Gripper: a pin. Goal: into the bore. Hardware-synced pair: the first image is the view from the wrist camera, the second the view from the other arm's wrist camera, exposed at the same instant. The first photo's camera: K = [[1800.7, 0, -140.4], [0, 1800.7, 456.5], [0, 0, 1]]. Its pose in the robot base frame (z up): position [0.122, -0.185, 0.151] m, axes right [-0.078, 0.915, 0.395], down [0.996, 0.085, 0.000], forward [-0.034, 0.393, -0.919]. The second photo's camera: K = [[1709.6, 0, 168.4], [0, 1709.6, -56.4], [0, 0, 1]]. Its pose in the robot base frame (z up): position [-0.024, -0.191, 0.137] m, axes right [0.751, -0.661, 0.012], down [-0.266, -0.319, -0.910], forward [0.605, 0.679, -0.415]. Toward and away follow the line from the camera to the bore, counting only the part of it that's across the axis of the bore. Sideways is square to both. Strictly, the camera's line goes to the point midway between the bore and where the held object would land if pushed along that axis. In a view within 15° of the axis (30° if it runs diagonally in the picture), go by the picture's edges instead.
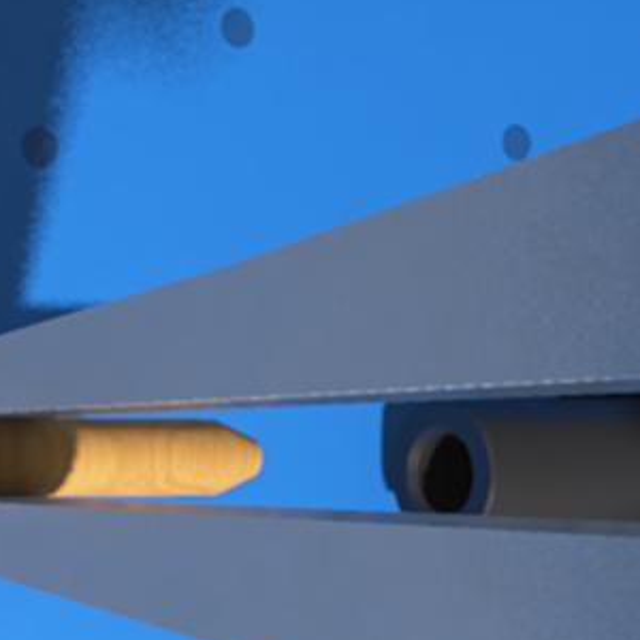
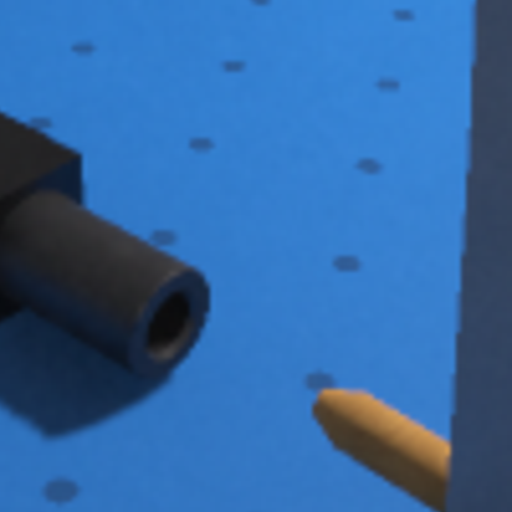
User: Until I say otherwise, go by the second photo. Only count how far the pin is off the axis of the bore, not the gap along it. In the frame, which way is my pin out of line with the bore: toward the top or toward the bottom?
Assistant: top
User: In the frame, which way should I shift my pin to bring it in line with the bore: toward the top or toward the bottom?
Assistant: bottom
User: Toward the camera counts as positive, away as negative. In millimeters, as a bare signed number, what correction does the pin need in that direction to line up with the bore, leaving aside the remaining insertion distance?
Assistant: -4.6
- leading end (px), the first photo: [250, 456]
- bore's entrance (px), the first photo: [439, 473]
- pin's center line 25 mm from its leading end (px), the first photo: [45, 456]
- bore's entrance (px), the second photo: [171, 325]
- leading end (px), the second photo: [322, 403]
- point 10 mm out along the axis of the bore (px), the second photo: [223, 355]
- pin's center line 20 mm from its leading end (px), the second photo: [446, 479]
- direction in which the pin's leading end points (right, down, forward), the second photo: [-0.72, -0.31, 0.62]
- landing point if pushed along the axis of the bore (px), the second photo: [160, 309]
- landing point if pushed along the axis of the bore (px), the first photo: [463, 452]
